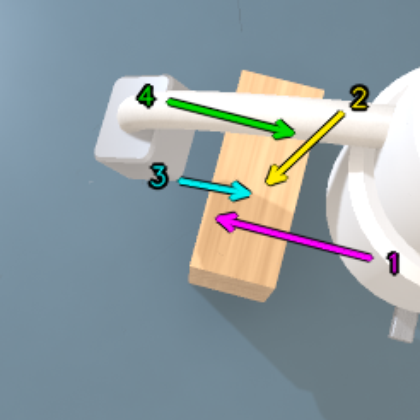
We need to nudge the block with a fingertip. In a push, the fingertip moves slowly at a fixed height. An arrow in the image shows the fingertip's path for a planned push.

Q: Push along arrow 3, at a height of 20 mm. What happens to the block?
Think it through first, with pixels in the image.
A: The push goes from (181, 181) to (247, 193).
In the image, it goes mostly right.
The center of mass is at (253, 190). Projected to the push's height, it's at (252, 194).
The push's line passes through the center of mass.
Pushing right, through the center of mass, slides it with almost no turn.
Answer: It slides along with almost no turn.
